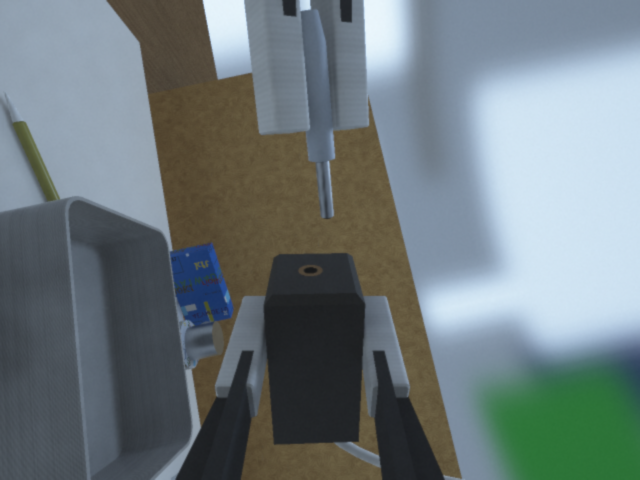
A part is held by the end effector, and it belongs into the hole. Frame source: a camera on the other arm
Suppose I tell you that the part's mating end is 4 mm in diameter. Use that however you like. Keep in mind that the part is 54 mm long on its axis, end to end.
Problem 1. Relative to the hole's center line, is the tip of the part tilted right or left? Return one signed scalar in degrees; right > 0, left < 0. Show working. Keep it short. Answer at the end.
Tip at x=327, y=217
50 mm back along its center line: x=309, y=30
If it were straight, that would be at x=327, y=30
The difference has a component of 18.0 px left
At about 3.98 px/mm, that's 18.0 / 3.98 = 4.5 mm
Its tail end leans asin(4.5 / 50) = 5° that way, so its tip points right
So: 5
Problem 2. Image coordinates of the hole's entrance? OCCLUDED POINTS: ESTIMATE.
x=310, y=270
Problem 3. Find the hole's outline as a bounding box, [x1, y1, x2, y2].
[303, 267, 317, 273]
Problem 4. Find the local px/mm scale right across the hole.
3.1
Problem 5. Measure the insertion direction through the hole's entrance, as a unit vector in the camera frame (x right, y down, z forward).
[0.00, 0.93, 0.37]
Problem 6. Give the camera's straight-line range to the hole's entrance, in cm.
11.6 cm
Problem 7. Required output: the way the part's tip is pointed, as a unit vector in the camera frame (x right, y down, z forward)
[0.09, 0.91, 0.41]
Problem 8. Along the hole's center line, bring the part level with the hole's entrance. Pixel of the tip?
x=327, y=269
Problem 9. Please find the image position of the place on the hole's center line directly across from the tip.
x=309, y=218
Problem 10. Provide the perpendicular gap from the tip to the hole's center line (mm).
5.5 mm
